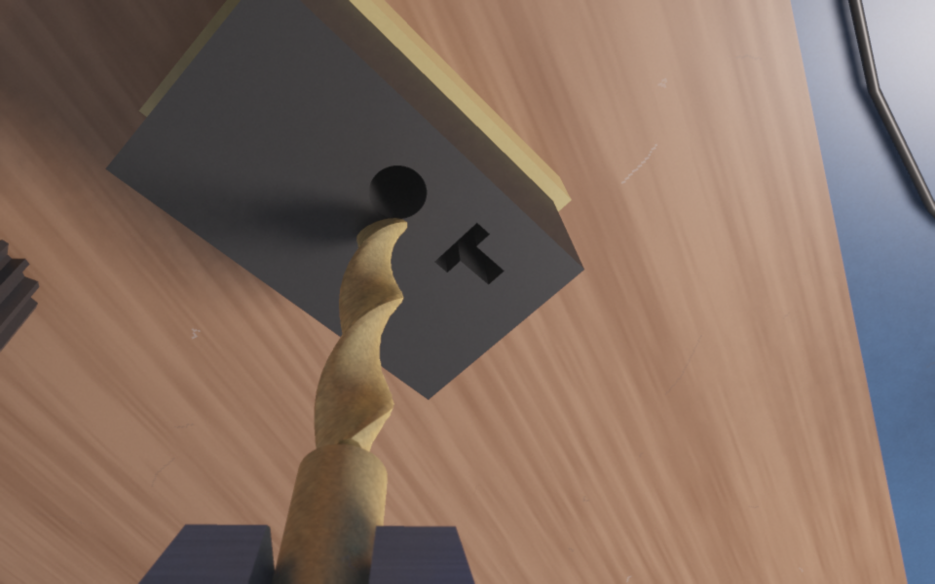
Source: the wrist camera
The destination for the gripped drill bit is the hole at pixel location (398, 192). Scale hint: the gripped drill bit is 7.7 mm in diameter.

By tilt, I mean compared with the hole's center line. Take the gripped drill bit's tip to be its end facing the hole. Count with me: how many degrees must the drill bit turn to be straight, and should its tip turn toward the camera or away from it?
1.7 degrees, away from the camera.
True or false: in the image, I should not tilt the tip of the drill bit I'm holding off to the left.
False
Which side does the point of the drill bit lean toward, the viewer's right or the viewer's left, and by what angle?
The viewer's right, 3.2°
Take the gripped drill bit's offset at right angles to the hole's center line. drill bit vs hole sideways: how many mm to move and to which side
2.1 mm, right
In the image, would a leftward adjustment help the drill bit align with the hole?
No
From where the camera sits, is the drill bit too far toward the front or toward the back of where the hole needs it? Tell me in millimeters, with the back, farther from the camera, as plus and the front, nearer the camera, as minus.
+5.4 mm
